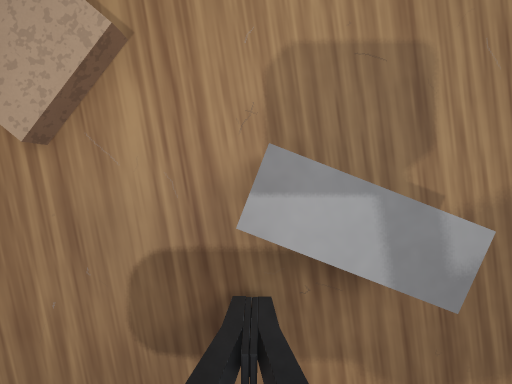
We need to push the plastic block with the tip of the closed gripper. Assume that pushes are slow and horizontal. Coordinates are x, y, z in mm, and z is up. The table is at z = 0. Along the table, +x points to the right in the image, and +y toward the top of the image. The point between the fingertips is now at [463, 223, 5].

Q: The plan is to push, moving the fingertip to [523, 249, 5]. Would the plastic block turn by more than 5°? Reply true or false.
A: true

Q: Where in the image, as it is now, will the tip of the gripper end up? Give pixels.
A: [406, 245]

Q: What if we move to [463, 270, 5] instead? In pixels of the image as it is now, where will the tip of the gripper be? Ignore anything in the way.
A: [252, 190]

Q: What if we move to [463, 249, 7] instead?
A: [251, 246]
